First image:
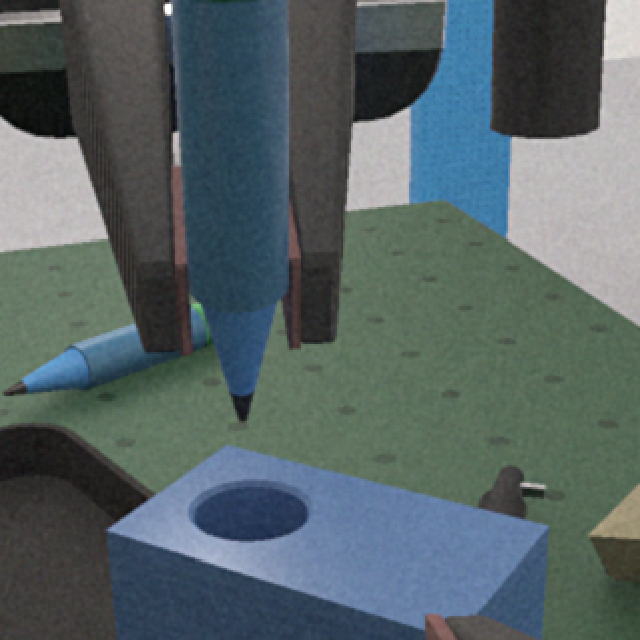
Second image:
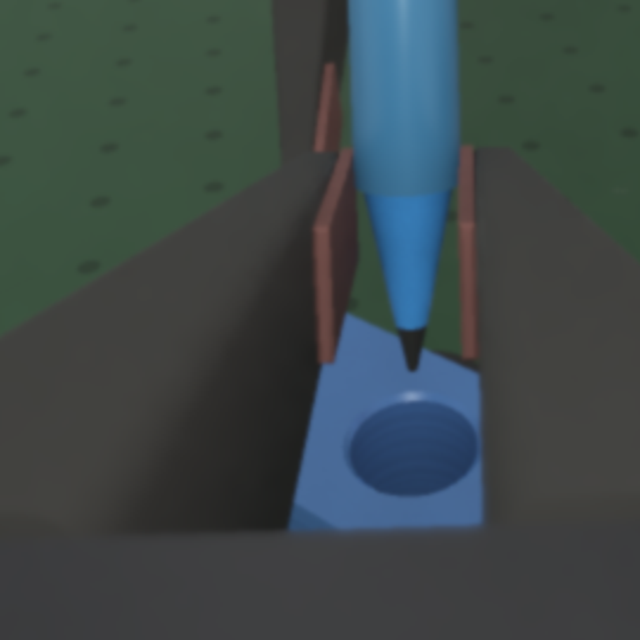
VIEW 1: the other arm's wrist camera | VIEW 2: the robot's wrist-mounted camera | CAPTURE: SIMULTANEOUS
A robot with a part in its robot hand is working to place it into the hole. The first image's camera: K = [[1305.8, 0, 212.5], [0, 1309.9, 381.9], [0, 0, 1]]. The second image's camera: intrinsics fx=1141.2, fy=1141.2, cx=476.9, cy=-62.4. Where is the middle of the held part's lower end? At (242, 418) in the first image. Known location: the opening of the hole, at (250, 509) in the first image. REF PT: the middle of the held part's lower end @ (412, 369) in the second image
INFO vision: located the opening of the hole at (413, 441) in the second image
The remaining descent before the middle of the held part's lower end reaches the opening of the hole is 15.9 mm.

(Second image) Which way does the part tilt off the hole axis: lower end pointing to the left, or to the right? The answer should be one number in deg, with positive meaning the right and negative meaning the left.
-1
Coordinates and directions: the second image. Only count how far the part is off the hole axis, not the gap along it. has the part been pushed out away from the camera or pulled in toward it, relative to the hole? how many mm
pulled in toward the camera, 2.9 mm
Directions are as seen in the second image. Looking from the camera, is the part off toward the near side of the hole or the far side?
Near side
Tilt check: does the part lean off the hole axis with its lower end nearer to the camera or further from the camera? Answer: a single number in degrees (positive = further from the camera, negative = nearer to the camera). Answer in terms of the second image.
-16
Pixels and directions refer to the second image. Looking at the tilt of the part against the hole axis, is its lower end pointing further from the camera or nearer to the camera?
nearer
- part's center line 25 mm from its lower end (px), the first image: (238, 298)
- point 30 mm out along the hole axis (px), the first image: (243, 347)
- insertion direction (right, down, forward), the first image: [0.05, 0.92, 0.40]
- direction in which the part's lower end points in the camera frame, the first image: [0.04, 0.77, 0.64]
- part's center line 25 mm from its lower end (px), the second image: (408, 202)
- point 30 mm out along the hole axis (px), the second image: (405, 277)
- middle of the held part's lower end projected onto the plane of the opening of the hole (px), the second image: (417, 455)
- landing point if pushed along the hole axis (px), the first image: (246, 501)
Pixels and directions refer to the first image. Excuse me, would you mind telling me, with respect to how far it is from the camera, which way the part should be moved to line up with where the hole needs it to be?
Nearer the camera
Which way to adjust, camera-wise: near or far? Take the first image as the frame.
Near.
